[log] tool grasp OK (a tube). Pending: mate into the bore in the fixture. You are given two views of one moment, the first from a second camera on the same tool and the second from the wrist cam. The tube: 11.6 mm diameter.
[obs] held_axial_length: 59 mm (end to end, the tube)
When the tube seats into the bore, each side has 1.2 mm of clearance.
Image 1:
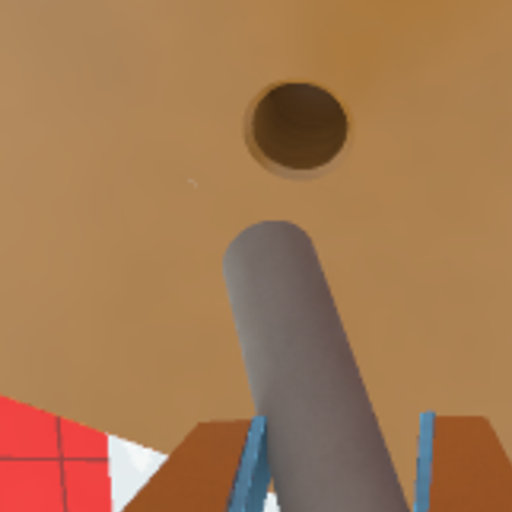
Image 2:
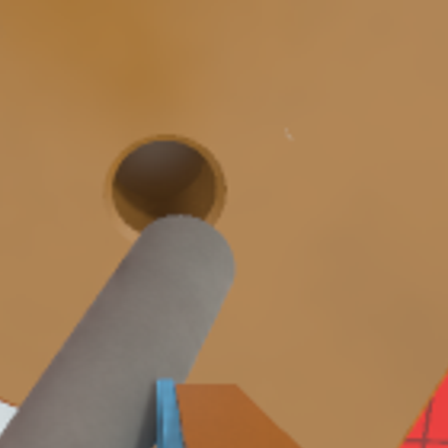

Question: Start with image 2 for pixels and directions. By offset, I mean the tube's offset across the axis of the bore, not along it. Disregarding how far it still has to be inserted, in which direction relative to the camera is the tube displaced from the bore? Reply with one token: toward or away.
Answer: toward
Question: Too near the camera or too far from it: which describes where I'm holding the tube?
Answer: Too near the camera.
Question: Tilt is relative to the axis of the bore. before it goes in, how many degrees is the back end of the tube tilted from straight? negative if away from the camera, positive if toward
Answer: +4.3°
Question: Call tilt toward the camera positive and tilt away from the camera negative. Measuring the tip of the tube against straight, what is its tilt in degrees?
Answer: -4.3°
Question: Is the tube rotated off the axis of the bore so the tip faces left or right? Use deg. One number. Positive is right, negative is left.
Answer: 16.3
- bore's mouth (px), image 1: [298, 130]
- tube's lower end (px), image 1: [269, 261]
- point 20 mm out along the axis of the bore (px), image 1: [279, 195]
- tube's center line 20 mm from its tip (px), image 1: [296, 352]
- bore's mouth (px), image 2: [164, 193]
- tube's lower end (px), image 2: [183, 264]
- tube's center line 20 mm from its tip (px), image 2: [138, 339]
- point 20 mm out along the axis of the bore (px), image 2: [175, 252]
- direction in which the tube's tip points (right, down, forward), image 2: [0.29, -0.33, 0.90]
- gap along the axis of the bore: 31 mm
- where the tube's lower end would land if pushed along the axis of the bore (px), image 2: [164, 169]
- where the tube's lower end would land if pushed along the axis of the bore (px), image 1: [300, 150]
